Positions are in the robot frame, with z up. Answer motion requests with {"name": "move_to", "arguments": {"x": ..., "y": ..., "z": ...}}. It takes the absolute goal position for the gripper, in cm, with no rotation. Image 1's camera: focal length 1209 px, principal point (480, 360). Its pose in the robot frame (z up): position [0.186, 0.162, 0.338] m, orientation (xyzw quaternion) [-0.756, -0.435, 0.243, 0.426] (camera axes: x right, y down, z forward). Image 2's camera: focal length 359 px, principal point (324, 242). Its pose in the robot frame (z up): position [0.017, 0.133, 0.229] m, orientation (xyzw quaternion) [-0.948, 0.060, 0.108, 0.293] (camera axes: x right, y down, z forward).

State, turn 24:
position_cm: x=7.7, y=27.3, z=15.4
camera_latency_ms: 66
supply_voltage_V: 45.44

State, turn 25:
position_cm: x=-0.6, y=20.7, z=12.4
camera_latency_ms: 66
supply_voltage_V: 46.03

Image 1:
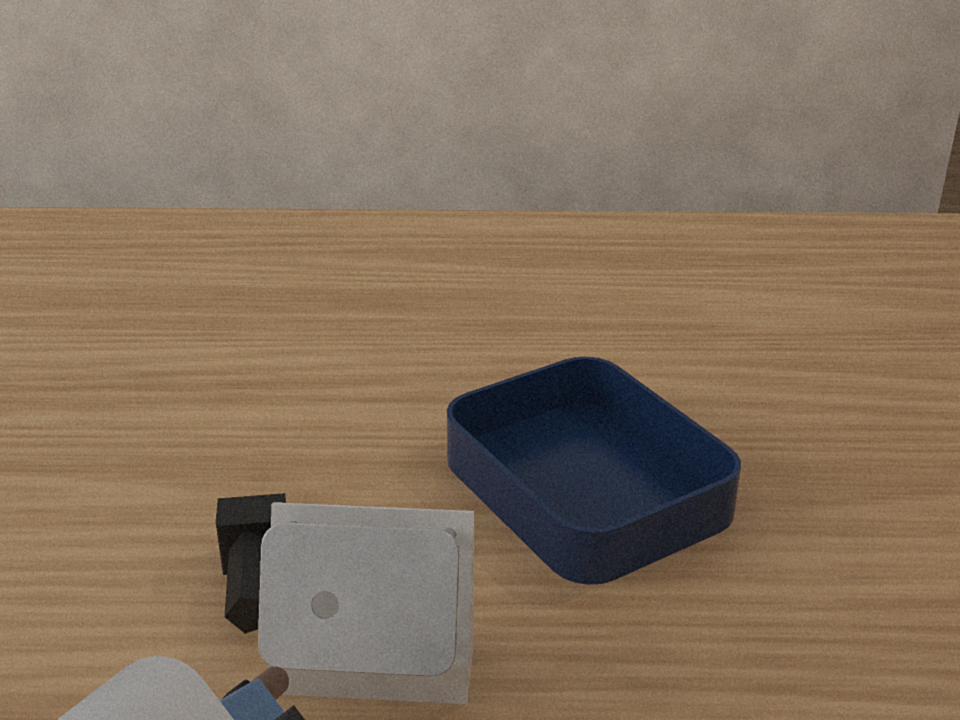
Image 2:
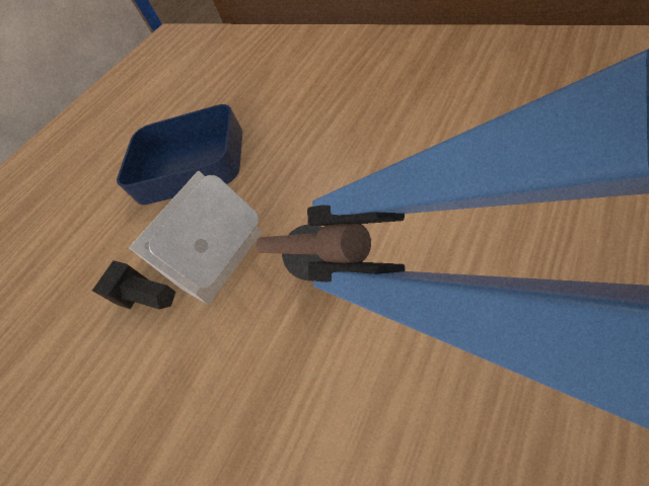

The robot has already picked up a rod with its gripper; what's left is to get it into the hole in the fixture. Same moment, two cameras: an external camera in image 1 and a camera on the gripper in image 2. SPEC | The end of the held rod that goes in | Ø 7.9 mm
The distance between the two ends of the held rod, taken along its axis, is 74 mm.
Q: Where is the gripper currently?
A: x=-0.6, y=20.7, z=12.4
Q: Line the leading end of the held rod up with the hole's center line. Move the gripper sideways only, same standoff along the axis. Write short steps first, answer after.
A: Now at x=-0.6, y=20.7, z=12.4
Move by x=-0.2, y=-0.1, z=0.2
x: -0.6 - 0.2 = -0.8
y: 20.7 - 0.1 = 20.6
z: 12.4 + 0.2 = 12.6
=> {"name": "move_to", "arguments": {"x": -0.8, "y": 20.6, "z": 12.6}}
